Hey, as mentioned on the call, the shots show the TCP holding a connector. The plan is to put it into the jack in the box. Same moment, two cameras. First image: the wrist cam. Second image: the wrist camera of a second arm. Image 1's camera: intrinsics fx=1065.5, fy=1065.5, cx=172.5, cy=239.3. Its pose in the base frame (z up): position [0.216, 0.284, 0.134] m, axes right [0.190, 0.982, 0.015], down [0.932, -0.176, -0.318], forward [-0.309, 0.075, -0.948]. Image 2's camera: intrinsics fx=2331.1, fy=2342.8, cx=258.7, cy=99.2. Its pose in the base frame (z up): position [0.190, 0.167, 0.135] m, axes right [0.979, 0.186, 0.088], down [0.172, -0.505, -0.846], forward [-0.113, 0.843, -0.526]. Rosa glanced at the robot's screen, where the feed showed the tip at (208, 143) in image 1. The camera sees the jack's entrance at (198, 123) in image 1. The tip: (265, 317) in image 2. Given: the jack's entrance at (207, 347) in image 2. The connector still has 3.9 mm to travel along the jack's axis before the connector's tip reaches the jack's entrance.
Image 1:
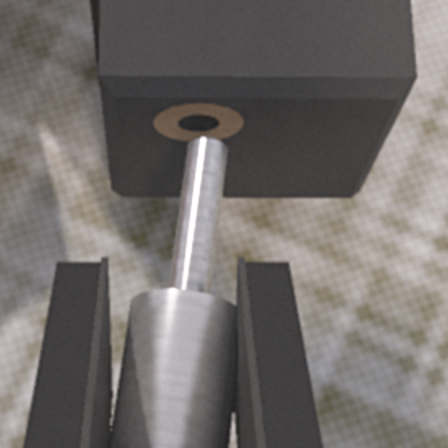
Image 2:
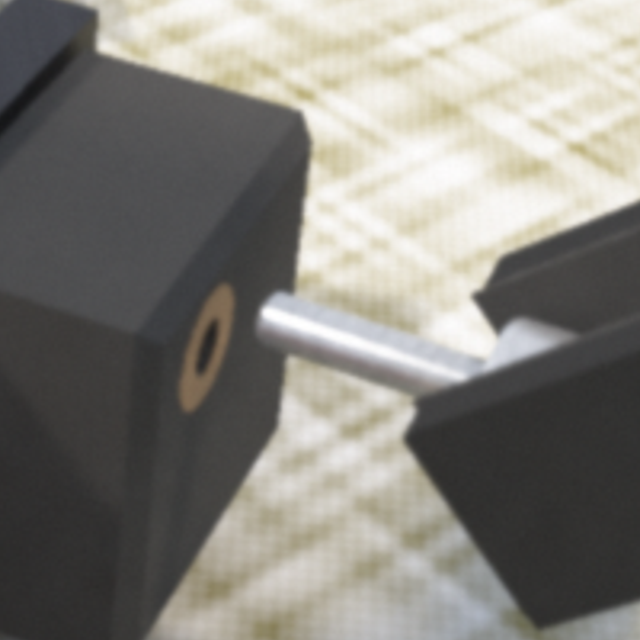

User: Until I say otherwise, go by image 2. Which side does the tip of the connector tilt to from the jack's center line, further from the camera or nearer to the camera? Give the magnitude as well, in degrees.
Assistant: further, 9°

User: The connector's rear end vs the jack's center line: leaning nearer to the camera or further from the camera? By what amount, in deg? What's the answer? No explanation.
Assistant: nearer, 9°

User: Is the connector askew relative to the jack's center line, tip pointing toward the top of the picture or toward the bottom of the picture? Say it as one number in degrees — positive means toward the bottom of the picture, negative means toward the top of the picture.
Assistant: -1

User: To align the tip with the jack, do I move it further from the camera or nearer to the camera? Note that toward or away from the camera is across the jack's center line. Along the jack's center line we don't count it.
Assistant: further

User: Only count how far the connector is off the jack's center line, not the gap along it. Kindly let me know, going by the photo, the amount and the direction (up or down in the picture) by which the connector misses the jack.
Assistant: Up, 3.3 mm

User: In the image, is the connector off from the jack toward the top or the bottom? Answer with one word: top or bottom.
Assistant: top
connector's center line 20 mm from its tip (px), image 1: (184, 330)
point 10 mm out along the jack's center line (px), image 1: (199, 212)
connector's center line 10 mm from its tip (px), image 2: (393, 359)
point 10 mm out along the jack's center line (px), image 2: (337, 389)
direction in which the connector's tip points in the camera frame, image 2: [-0.87, -0.25, 0.42]
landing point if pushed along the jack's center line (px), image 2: (215, 301)
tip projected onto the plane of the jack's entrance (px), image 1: (208, 108)

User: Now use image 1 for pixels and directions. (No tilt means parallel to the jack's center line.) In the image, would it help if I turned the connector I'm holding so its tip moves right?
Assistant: No
